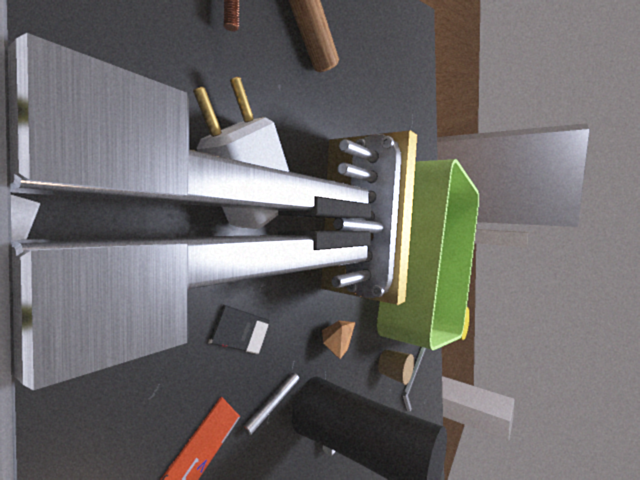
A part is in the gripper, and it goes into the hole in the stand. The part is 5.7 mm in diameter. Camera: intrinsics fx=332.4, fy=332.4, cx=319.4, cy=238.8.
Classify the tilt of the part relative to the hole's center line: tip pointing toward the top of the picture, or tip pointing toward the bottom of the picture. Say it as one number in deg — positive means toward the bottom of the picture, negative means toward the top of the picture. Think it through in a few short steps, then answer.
Tip at [378, 227]
30 mm back along its center line: [350, 224]
If it were straight, that would be at [349, 227]
The difference has a component of 2.3 px toward the top of the picture
At about 2.14 px/mm, that's 2.3 / 2.14 = 1.1 mm
Its back end leans asin(1.1 / 30) = 2° that way, so its tip points toward the bottom of the picture
Answer: 2
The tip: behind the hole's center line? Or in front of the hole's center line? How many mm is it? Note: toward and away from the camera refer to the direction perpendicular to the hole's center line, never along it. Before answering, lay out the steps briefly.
Tip at [378, 227], hole at [368, 236]
Gap along the axis ≈ 1.7 mm
Pushed straight in, it lands at [379, 227]
Its miss has a component of 11.3 px toward the viewer
Scale that way ≈ 1.65 px/mm
Offset = 11.3 / 1.65 = 6.8 mm
Answer: 6.8 mm in front
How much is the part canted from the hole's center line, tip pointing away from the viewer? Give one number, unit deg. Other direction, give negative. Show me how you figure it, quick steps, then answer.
If it were straight, the part would be seen about 26° from end-on
It's seen about 26° from end-on
Its back end leans 26 - 26 = 0°
Answer: 0
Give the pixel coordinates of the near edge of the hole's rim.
[373, 236]
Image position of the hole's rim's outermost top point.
[368, 230]
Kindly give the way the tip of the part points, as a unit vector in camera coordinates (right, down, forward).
[0.58, 0.01, 0.82]
